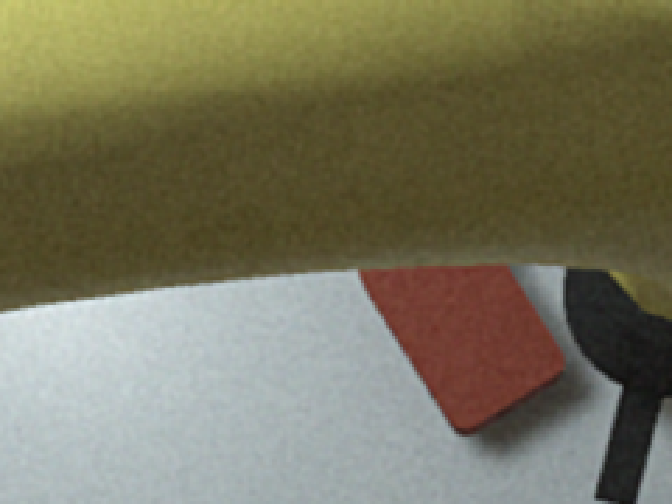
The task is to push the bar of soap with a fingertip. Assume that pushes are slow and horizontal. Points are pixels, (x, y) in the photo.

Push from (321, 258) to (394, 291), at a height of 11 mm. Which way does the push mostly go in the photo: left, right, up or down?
right

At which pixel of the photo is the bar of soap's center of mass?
(461, 321)

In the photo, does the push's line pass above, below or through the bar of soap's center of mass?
Through it

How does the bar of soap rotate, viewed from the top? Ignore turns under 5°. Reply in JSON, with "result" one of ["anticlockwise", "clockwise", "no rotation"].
{"result": "no rotation"}
